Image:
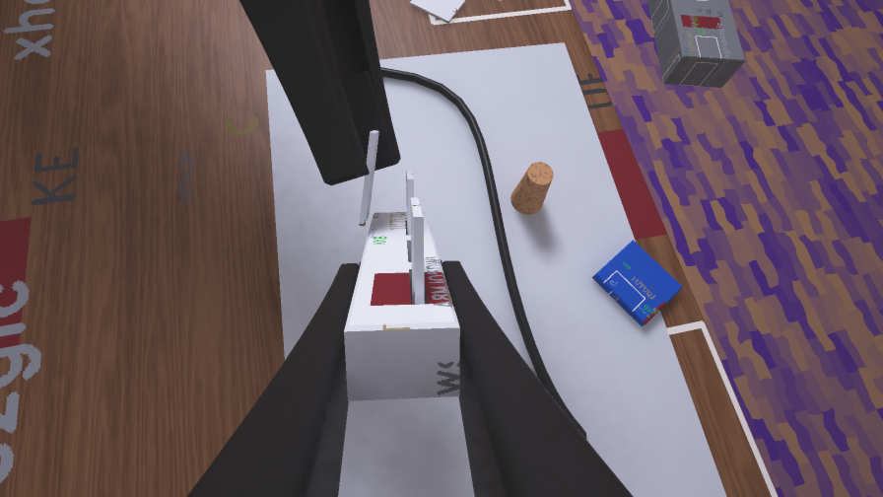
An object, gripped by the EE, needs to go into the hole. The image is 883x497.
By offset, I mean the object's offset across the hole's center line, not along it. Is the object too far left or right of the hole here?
left

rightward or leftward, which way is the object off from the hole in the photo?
leftward

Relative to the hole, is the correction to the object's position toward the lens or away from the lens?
Toward the lens

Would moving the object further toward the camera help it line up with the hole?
Yes

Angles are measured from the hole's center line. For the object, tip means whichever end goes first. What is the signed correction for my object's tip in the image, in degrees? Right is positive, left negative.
8.9°

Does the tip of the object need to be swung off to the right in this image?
Yes.

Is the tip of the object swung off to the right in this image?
No.
